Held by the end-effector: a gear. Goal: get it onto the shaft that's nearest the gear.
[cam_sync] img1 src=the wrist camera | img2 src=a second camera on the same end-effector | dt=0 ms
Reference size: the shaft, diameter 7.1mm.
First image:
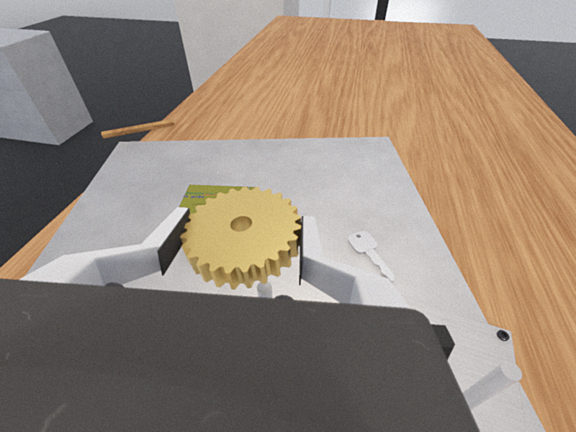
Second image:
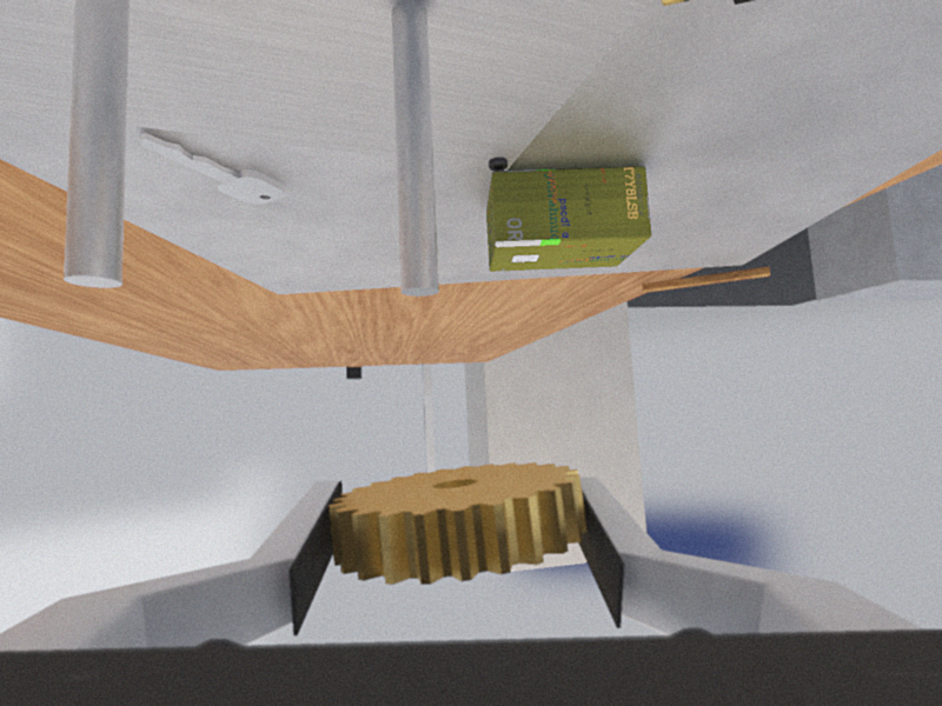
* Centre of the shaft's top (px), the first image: (264, 287)
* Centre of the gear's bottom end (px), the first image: (245, 240)
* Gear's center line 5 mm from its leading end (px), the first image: (243, 231)
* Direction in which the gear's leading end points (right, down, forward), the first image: [0.07, 0.72, 0.69]
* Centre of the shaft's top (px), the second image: (420, 291)
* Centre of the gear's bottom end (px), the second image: (455, 483)
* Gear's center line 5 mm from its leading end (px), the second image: (458, 512)
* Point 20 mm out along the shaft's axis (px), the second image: (424, 399)
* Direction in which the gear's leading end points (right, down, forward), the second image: [-0.11, -0.99, 0.09]
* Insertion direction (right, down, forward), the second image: [-0.05, -0.99, 0.11]
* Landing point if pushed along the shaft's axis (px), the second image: (446, 288)
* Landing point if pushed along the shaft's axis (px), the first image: (252, 290)
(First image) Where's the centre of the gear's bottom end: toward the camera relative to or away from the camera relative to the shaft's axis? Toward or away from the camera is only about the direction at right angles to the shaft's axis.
Toward
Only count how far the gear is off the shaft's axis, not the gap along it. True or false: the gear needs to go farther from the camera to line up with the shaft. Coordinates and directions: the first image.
True
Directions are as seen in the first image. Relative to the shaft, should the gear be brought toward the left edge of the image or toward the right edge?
It should be brought toward the right edge.
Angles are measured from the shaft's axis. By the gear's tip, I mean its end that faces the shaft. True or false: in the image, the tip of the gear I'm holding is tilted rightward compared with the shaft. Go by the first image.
True
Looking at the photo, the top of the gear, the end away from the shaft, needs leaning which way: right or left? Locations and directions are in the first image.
right
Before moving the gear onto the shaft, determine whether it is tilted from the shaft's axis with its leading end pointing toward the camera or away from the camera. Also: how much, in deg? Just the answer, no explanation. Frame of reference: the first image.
Toward, 1°
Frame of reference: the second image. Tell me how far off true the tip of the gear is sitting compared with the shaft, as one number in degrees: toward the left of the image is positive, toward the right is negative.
4°
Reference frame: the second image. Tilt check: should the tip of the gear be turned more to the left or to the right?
right
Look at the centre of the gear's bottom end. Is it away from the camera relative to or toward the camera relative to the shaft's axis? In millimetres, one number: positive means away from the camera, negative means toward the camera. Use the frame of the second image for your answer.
-2.3
